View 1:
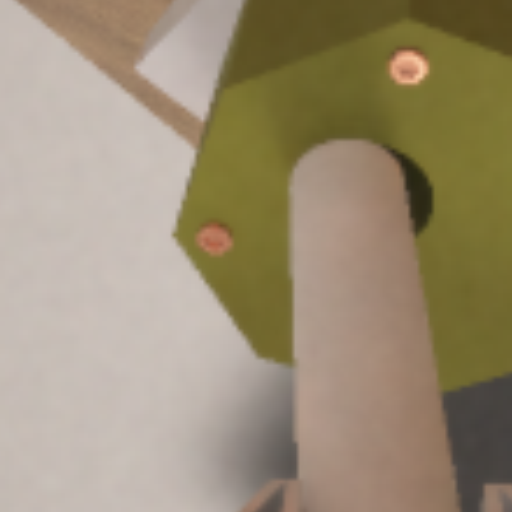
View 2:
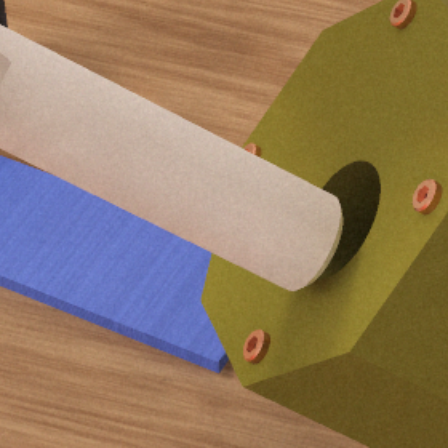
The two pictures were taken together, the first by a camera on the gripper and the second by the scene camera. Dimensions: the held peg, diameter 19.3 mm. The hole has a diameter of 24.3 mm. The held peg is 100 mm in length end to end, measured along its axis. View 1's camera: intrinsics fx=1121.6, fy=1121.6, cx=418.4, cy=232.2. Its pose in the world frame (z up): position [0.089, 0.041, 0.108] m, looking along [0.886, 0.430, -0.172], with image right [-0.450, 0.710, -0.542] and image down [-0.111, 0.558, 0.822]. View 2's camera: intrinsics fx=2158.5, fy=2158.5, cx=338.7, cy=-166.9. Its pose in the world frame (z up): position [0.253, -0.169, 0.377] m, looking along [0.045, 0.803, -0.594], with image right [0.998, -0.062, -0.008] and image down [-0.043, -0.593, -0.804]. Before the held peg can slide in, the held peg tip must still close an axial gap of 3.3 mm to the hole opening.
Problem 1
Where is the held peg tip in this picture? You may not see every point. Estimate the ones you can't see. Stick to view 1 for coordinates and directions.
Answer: (346, 181)
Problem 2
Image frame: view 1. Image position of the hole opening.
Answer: (364, 201)
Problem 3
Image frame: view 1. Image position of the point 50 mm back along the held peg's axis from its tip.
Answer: (367, 393)
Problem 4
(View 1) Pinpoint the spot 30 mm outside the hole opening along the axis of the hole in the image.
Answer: (356, 315)
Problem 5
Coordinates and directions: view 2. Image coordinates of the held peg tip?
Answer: (318, 246)
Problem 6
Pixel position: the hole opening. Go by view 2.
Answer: (339, 219)
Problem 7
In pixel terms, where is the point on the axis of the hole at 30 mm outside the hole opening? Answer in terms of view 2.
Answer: (213, 152)
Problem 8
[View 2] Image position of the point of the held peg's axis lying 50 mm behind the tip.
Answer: (89, 131)
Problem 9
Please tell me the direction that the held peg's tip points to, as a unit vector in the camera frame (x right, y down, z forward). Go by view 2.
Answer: [0.82, 0.47, 0.32]
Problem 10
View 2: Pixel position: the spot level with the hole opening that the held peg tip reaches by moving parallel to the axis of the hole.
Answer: (332, 253)
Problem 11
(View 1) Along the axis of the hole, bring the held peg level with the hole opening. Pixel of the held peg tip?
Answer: (347, 170)
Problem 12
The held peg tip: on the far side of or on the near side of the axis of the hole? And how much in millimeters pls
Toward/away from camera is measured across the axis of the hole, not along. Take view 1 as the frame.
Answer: near side, 6.3 mm
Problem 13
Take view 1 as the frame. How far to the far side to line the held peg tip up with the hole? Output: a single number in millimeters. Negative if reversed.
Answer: 6.3
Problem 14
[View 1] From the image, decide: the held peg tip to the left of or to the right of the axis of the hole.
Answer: left
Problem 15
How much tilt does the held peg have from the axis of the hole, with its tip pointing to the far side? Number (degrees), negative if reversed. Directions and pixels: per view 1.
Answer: 1
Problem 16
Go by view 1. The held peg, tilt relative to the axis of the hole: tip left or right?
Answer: left
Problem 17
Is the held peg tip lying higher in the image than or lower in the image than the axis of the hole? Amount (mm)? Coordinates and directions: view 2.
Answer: lower, 6.2 mm
